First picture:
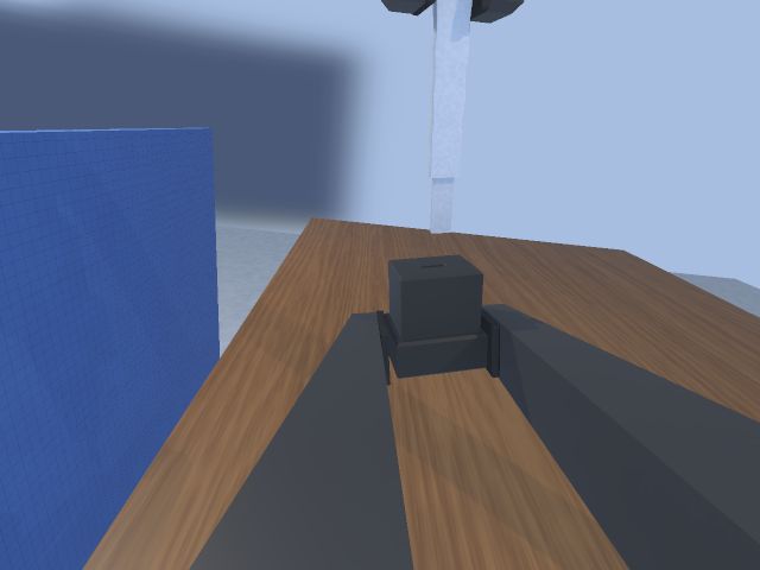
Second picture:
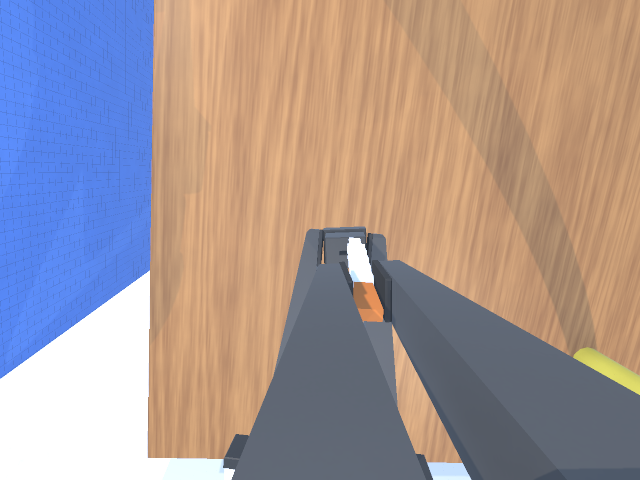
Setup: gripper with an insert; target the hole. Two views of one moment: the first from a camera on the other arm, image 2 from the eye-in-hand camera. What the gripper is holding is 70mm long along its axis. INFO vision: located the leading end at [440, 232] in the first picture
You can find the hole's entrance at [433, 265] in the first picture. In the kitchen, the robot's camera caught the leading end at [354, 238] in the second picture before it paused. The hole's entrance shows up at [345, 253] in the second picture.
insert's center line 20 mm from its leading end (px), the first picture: [444, 147]
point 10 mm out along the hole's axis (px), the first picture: [433, 223]
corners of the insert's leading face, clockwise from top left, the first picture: [429, 232], [449, 231], [450, 232], [430, 233]
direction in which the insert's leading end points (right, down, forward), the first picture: [0.02, 0.89, 0.45]
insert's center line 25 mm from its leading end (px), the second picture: [357, 257]
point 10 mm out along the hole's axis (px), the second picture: [346, 257]
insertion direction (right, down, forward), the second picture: [0.05, -0.17, 0.98]
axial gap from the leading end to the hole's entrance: 5.9 mm
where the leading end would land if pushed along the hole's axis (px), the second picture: [353, 236]
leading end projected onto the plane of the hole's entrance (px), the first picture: [439, 255]

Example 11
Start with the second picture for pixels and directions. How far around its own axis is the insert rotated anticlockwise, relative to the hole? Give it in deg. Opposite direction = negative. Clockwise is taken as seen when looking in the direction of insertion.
-4.4

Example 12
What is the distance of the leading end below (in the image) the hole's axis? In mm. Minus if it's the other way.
-7.6

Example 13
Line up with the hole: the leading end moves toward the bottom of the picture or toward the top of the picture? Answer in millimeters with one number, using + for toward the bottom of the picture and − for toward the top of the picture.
+7.6

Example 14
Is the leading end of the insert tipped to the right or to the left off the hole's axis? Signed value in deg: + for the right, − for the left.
-0.3

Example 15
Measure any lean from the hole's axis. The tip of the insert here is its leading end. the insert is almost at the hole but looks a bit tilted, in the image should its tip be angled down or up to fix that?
its tip should be angled down.

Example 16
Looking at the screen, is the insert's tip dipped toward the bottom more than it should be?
No

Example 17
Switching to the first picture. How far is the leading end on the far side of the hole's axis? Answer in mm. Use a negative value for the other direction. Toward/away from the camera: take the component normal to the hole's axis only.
+8.3

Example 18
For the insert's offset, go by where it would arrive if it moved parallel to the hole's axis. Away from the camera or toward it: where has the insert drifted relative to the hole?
Away from it
